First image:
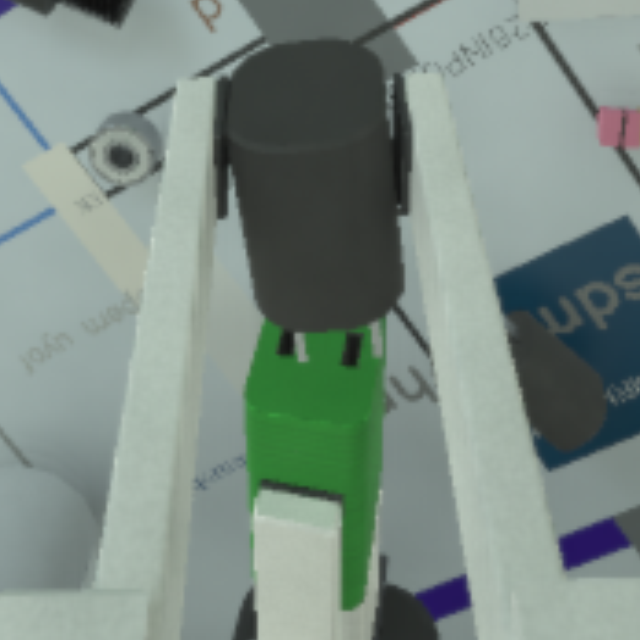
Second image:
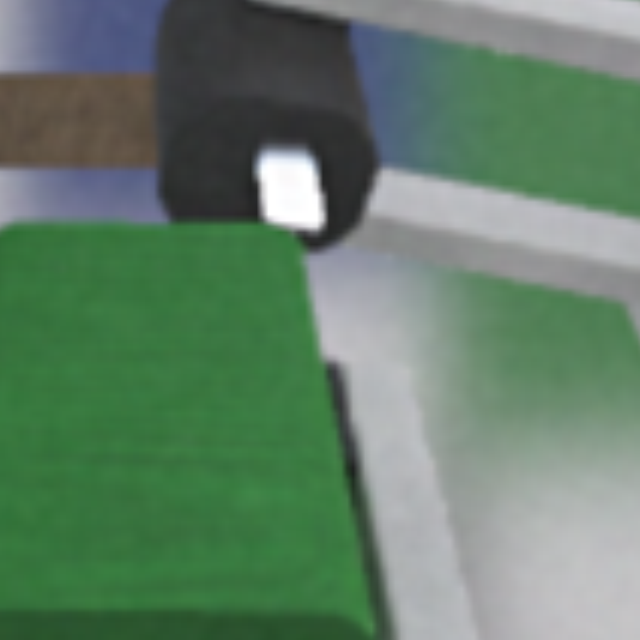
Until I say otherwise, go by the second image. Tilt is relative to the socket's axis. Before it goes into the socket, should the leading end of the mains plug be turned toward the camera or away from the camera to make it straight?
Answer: toward
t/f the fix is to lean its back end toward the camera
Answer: false
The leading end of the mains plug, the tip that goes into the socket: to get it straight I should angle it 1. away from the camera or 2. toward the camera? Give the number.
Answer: 2
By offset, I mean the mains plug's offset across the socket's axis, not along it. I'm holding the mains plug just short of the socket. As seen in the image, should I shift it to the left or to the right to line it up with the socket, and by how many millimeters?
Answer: To the left, 15.6 mm
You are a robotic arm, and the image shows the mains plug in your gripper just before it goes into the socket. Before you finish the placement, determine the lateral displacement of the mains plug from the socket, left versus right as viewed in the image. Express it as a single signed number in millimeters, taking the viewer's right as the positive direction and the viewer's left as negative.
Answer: +15.6 mm
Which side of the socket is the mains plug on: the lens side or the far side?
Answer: the far side
